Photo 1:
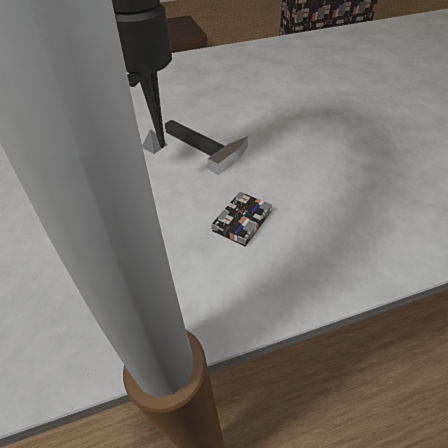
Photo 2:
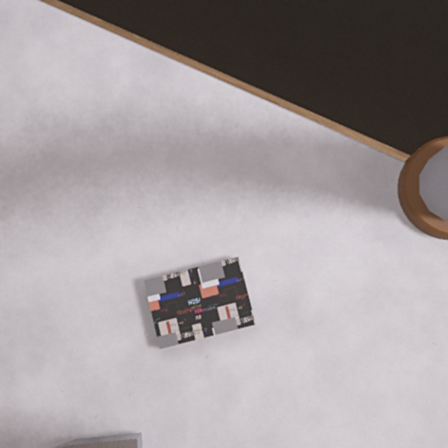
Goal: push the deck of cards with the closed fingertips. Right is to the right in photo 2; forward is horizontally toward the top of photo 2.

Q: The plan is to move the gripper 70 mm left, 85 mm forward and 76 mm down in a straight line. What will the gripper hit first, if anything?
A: Nothing
